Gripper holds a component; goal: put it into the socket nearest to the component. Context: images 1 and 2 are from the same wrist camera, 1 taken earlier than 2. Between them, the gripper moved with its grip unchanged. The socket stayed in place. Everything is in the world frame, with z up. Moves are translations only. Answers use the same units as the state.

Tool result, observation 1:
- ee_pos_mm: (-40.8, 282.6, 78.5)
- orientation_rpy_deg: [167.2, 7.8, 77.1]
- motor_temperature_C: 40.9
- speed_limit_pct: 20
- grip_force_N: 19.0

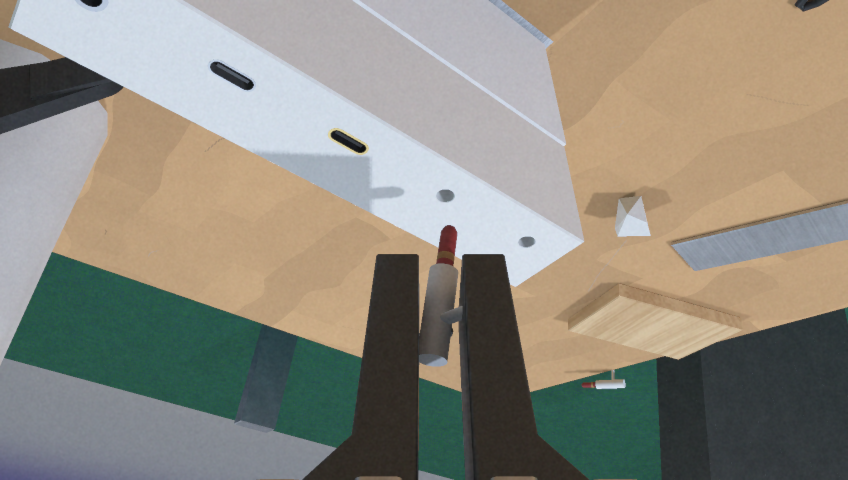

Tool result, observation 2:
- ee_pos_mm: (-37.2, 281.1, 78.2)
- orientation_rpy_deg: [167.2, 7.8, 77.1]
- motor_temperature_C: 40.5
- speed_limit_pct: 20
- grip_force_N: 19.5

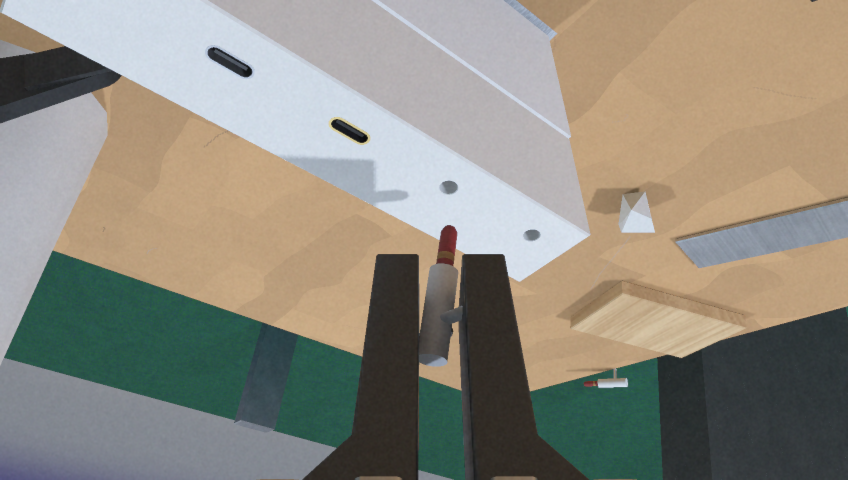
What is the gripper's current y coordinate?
281.1 mm
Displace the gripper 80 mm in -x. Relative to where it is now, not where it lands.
(-80.0, 0.0, 0.0)
